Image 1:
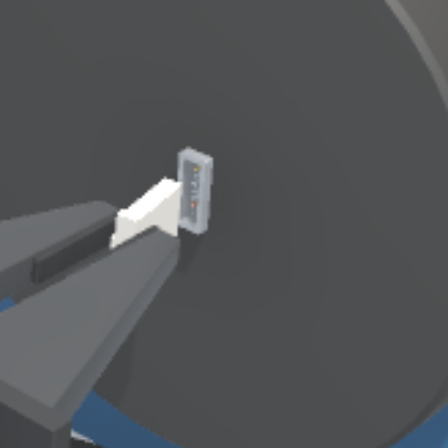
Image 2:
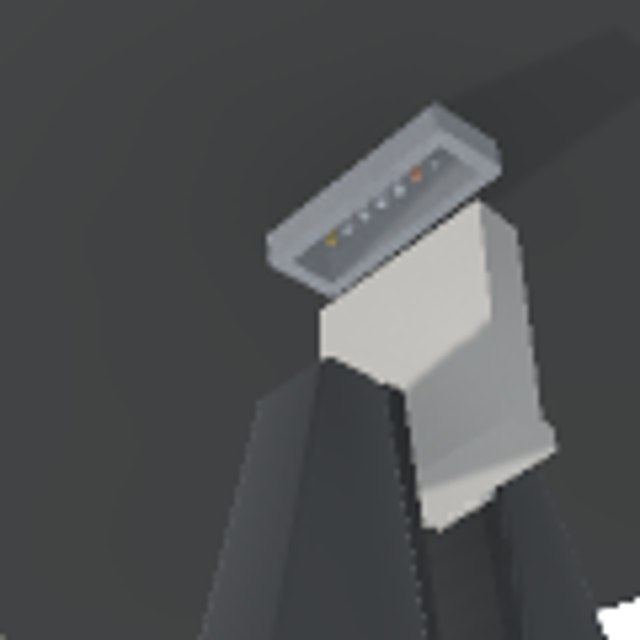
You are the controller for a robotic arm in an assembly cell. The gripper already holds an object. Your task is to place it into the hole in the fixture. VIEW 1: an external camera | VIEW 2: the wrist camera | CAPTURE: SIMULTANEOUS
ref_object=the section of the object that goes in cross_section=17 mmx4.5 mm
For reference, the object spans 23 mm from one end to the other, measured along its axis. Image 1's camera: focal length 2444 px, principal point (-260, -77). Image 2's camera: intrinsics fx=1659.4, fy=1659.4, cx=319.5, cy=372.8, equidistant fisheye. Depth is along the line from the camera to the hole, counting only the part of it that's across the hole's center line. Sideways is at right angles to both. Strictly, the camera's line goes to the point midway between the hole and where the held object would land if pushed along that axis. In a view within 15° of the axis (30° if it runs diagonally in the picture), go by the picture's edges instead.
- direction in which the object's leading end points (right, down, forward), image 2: [-0.01, -0.74, 0.68]
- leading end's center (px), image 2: (415, 268)
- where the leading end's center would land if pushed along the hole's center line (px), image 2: (403, 204)
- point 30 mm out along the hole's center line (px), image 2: (438, 530)
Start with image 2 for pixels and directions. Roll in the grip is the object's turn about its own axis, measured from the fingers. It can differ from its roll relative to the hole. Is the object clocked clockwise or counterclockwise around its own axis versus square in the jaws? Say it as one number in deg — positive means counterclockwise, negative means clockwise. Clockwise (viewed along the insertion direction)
0
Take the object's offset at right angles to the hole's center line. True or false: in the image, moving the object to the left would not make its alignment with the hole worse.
True
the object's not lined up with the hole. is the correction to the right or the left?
to the left
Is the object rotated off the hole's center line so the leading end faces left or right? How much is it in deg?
right, 5°
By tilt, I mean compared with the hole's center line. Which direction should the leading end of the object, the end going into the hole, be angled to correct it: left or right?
left
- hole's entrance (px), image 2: (384, 217)
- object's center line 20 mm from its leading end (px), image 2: (429, 465)
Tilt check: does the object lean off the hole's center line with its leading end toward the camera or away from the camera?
away
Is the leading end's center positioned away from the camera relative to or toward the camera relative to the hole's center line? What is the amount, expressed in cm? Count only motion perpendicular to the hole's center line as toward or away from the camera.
toward, 0.1 cm
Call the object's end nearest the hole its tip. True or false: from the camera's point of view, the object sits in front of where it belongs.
True
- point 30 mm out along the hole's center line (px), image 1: (111, 238)
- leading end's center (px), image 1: (171, 211)
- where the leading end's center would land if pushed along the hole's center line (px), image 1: (188, 200)
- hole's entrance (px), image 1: (189, 193)
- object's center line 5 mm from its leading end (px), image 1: (160, 219)
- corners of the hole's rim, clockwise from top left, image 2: (291, 261), (440, 146), (480, 172), (332, 283)
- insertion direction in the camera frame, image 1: [0.72, -0.28, 0.64]
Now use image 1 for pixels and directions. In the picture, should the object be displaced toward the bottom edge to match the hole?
No
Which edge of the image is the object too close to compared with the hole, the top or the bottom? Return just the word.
bottom
